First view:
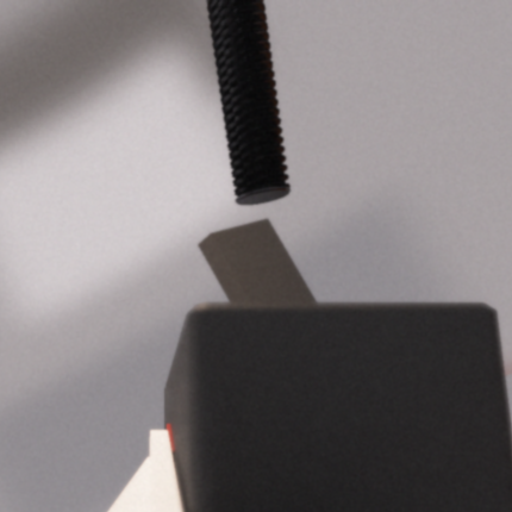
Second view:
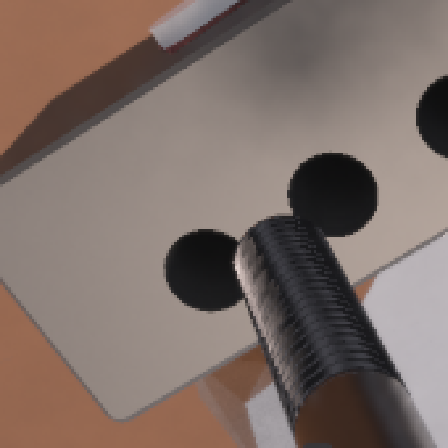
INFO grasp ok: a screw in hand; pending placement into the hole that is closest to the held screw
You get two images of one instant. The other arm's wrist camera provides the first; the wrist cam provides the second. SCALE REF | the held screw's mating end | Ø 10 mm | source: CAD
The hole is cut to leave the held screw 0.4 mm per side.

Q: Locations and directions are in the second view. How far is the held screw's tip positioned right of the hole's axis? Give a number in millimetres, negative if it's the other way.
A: -3.8
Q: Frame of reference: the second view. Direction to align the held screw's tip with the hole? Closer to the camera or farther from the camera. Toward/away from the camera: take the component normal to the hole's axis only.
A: farther
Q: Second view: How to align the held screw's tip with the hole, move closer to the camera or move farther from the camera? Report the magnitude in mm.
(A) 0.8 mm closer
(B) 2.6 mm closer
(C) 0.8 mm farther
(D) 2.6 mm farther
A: D
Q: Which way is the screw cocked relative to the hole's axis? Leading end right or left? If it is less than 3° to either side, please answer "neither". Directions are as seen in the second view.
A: left
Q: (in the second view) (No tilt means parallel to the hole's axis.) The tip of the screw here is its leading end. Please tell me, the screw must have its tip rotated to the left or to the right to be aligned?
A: To the right.
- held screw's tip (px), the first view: (263, 198)
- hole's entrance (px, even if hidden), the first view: (243, 354)
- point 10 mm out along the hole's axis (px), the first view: (241, 296)
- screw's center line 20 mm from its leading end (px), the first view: (246, 83)
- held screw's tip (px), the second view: (281, 258)
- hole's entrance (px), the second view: (333, 195)
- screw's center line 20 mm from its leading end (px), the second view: (319, 344)
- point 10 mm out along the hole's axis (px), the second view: (326, 225)
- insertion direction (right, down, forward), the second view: [0.00, -0.33, 0.95]
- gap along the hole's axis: 28.0 mm
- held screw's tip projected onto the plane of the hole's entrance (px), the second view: (306, 167)
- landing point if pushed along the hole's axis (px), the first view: (270, 355)
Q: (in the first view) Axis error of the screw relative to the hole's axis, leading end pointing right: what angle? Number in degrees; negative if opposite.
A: 6
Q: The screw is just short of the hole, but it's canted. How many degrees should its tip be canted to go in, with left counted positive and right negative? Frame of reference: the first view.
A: +6°
